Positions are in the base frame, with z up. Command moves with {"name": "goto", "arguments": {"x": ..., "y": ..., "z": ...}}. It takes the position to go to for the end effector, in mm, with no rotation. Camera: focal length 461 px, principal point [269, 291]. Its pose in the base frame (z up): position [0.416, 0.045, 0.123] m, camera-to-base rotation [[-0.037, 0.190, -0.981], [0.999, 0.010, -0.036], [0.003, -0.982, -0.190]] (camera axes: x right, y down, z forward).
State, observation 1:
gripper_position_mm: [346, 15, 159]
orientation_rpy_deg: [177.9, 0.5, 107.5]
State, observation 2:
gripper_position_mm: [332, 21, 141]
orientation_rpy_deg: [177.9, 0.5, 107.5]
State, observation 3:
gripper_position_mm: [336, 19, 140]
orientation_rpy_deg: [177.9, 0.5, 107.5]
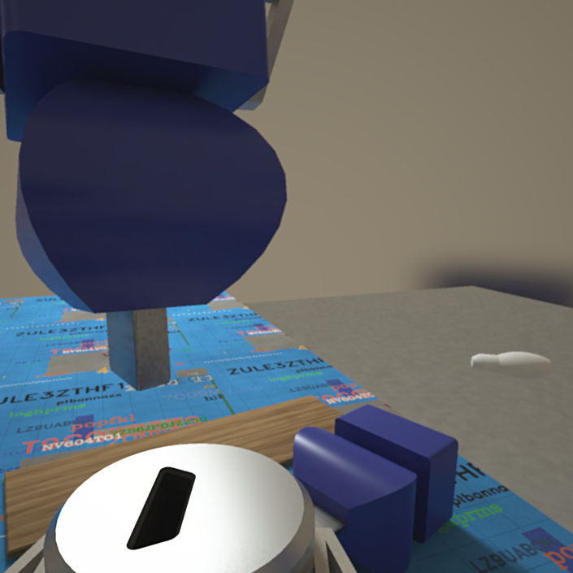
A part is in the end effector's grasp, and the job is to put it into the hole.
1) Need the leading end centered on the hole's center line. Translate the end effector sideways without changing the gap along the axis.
{"name": "goto", "arguments": {"x": 335, "y": 23, "z": 140}}
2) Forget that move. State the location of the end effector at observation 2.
[332, 21, 141]
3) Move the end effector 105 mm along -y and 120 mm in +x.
{"name": "goto", "arguments": {"x": 456, "y": -86, "z": 140}}
